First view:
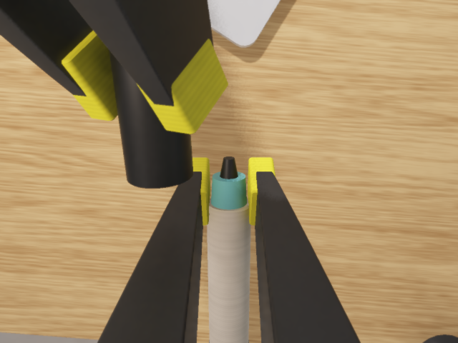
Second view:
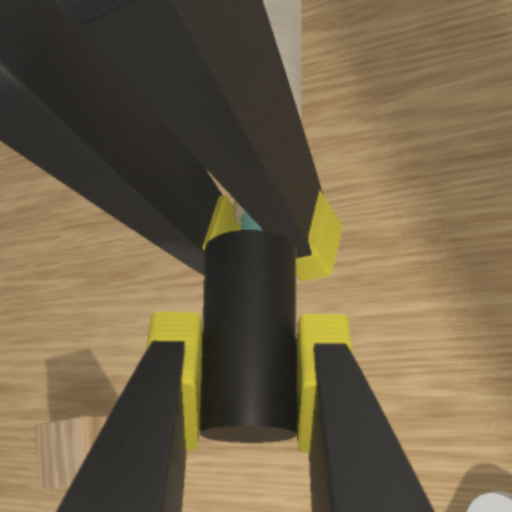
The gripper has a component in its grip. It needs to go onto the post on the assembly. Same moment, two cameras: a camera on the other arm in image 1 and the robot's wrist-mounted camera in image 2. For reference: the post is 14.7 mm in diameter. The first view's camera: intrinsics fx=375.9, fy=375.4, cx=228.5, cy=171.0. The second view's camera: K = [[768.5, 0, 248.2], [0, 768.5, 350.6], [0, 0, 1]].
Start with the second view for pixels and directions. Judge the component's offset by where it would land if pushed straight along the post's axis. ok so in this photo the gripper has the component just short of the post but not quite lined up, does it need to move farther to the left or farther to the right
farther to the right
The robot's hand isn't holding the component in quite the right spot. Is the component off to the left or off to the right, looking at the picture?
It's off to the left.
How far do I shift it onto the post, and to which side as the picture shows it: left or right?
4.0 mm to the right
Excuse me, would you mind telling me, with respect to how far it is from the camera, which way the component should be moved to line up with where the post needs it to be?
Farther from the camera
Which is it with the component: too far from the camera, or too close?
Too close to the camera, 42.6 mm.
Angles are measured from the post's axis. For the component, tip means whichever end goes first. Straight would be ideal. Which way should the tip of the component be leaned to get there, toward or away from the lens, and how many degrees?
Toward the lens, 3°
